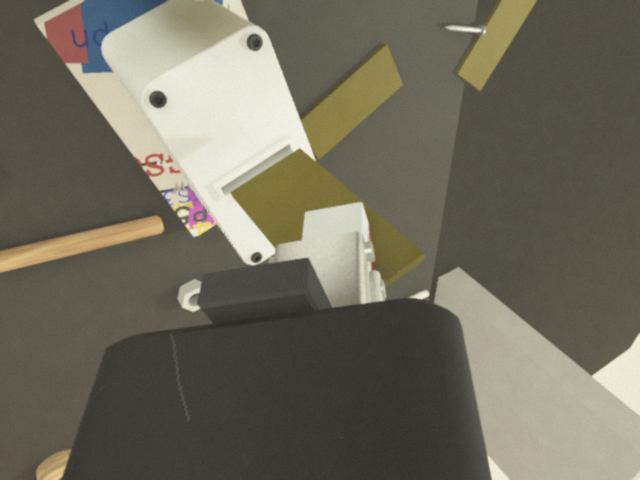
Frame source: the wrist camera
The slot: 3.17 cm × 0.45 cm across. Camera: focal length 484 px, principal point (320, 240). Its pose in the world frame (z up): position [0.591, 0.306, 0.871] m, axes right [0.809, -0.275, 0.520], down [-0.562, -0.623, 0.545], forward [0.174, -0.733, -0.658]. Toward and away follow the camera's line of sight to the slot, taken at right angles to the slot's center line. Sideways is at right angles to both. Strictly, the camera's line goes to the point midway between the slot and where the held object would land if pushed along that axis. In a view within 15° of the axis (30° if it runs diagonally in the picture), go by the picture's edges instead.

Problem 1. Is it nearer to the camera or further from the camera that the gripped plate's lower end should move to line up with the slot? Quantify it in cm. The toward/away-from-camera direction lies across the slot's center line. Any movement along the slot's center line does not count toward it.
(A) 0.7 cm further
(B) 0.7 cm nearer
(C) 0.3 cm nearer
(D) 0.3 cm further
A
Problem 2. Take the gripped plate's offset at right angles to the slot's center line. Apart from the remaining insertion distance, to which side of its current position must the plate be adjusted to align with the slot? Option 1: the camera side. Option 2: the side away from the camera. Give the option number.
2
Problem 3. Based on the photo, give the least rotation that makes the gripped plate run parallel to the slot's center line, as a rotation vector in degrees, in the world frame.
[0, 0, 0]
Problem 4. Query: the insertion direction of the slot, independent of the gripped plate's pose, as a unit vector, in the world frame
[0.00, 0.00, -1.00]
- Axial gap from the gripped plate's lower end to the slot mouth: 1.3 cm
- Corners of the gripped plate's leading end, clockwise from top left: (229, 192), (299, 147), (301, 152), (232, 197)
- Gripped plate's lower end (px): (266, 172)
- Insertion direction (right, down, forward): [-0.52, -0.54, 0.66]
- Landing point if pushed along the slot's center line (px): (250, 155)
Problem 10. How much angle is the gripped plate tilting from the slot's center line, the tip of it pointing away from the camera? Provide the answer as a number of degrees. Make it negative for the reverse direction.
0
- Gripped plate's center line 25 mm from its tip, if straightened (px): (301, 207)
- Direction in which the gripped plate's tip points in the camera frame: [-0.52, -0.54, 0.66]
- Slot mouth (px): (257, 169)
